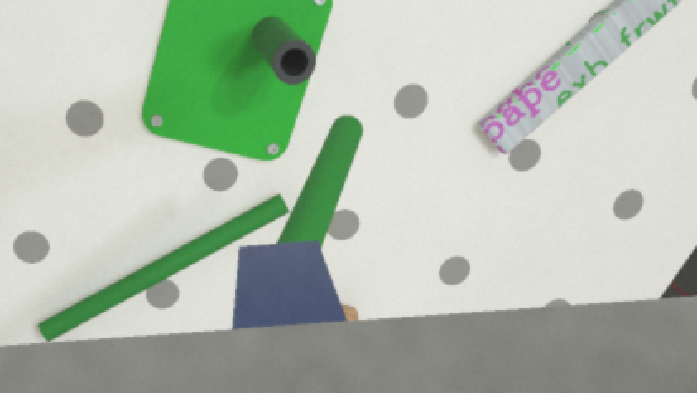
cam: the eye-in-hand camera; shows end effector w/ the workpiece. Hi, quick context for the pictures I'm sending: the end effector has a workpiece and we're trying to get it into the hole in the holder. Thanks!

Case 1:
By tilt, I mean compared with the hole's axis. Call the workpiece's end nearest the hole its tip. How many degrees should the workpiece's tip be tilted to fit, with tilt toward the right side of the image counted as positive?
-22°

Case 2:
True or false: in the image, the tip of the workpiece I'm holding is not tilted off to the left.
True

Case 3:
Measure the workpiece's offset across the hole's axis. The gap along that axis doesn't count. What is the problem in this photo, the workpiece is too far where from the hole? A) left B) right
B

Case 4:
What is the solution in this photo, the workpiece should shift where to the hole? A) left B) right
A

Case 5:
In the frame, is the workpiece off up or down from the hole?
down

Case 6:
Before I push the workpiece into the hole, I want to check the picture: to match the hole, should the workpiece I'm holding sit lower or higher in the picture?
higher

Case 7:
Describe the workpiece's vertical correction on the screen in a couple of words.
Move it up
